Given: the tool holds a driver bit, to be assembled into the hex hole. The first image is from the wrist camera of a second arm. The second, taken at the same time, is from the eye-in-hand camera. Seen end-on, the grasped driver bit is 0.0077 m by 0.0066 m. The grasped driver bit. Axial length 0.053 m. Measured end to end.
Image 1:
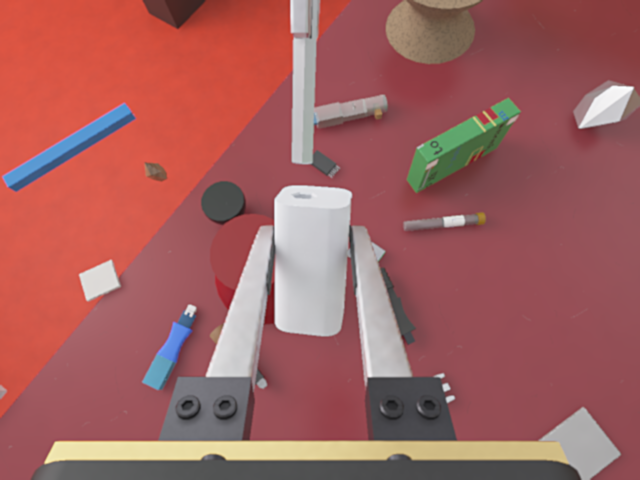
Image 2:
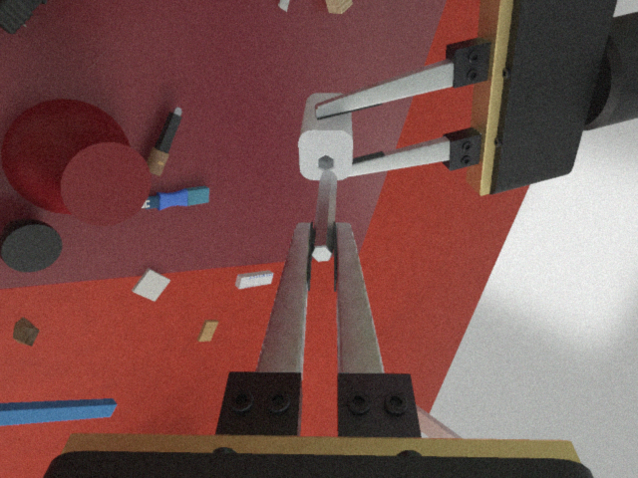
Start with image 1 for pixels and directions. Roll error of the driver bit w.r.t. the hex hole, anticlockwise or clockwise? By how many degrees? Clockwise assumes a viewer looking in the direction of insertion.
21 deg clockwise

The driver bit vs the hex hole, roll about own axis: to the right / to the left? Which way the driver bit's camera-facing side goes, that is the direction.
left

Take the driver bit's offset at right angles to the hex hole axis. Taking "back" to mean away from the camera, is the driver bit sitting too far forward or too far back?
too far forward

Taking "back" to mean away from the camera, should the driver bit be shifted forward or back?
back
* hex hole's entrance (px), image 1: [304, 195]
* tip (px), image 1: [302, 162]
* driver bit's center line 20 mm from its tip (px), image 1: [303, 98]
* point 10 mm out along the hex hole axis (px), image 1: [304, 166]
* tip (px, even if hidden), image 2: [328, 177]
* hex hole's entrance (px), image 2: [325, 163]
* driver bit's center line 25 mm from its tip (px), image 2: [325, 209]
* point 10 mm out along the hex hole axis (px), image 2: [325, 174]
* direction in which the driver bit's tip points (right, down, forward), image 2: [0.06, -0.61, 0.79]
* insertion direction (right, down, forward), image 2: [0.04, -0.61, 0.79]
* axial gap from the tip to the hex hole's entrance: 11.8 mm
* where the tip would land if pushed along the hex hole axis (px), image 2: [329, 164]
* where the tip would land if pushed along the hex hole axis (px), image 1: [301, 196]

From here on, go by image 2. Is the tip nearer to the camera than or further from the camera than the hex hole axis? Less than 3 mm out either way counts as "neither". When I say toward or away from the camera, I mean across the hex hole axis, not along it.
neither

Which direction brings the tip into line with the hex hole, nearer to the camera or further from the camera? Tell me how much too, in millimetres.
0.5 mm nearer

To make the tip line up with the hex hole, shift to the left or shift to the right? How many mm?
1.6 mm left

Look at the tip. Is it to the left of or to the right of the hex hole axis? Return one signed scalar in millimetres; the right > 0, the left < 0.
1.6
